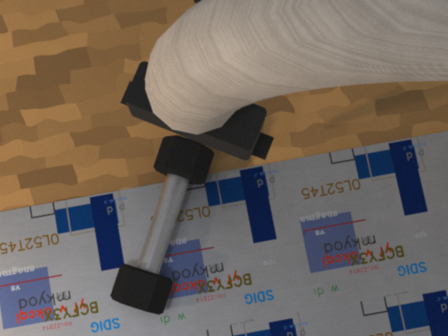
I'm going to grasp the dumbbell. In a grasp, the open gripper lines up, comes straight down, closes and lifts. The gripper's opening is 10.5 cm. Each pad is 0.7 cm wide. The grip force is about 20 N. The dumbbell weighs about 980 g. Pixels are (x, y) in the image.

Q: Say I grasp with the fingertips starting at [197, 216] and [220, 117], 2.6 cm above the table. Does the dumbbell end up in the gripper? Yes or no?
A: No
